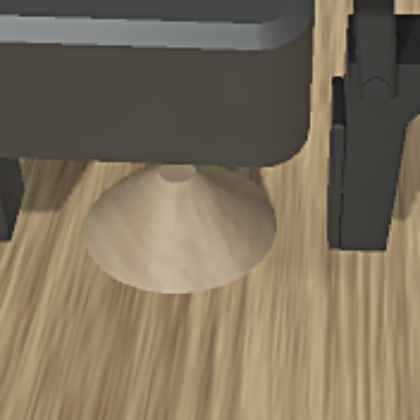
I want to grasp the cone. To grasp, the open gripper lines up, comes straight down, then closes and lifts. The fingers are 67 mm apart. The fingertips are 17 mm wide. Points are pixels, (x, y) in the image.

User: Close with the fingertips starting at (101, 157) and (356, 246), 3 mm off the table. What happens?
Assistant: It slips out of the fingers as they lift.
